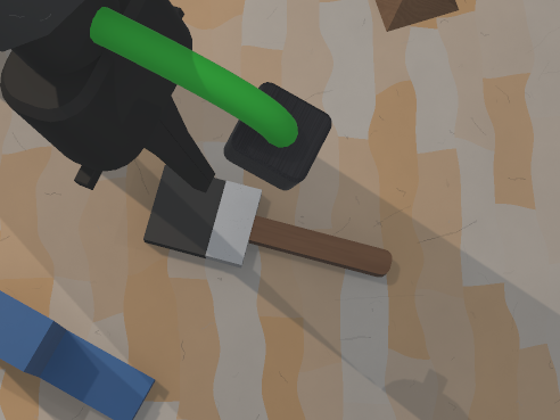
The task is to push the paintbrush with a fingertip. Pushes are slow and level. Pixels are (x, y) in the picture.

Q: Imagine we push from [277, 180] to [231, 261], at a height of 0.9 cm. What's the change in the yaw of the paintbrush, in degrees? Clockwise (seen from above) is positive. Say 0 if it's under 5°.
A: 23
